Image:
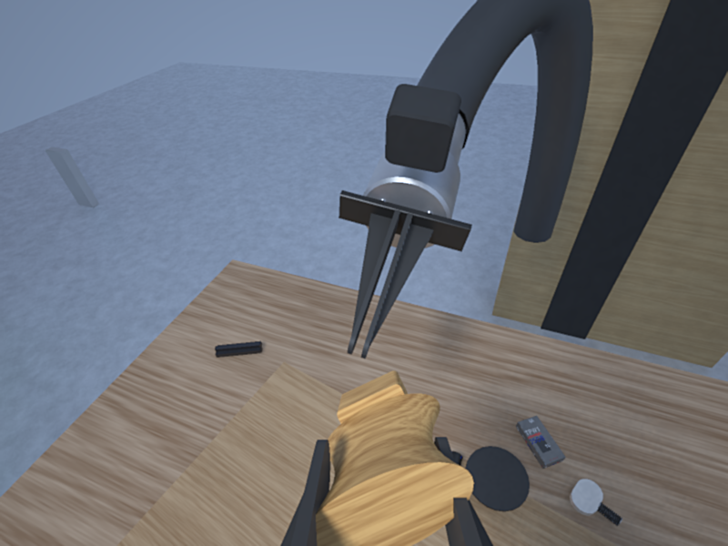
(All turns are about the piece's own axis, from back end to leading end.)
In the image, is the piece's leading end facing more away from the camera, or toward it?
Away
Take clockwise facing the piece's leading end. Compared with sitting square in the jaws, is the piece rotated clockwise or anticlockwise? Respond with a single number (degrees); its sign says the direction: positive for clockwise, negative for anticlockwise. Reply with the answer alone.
+23.7
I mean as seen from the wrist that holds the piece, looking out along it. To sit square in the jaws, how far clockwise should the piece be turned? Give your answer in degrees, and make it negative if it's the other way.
+23.7
